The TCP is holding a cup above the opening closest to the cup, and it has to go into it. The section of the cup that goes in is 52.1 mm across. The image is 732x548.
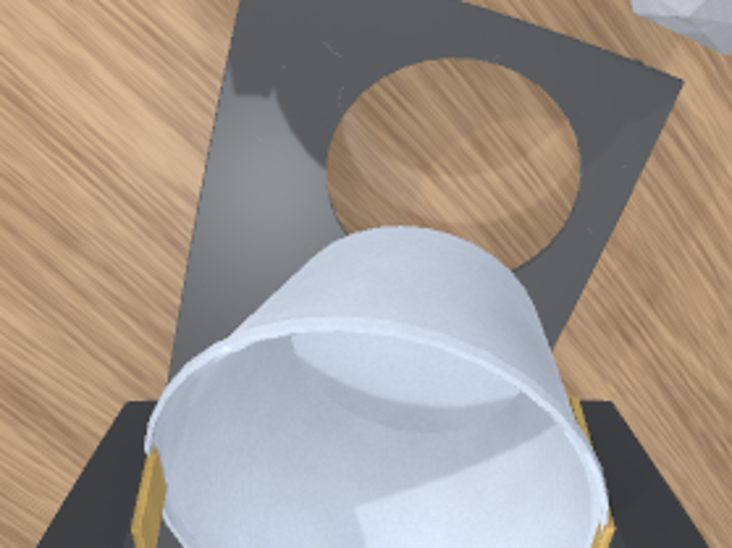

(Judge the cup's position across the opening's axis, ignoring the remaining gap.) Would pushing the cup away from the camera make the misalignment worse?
Yes
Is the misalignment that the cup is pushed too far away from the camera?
Yes
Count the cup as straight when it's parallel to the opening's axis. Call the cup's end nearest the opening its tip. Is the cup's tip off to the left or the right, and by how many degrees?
The right, 9°
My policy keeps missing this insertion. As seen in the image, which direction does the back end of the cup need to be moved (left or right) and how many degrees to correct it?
Right, 9 degrees
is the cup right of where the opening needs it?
no
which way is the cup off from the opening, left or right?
left
